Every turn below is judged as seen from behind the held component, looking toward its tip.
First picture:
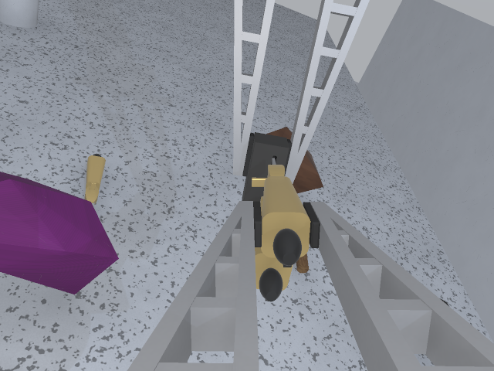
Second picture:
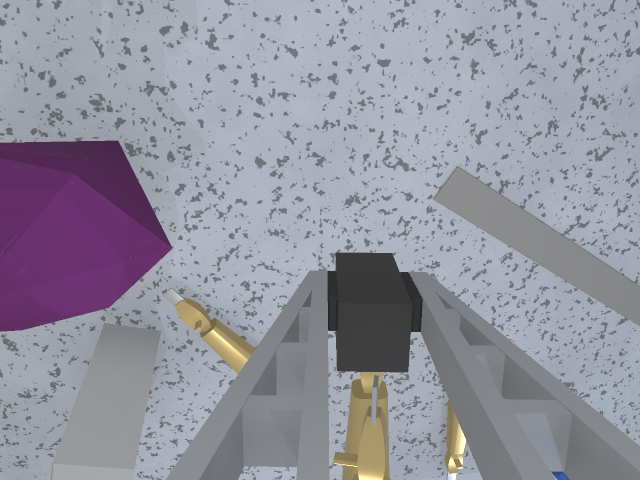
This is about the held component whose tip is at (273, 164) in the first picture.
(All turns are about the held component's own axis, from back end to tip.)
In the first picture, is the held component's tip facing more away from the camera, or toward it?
away
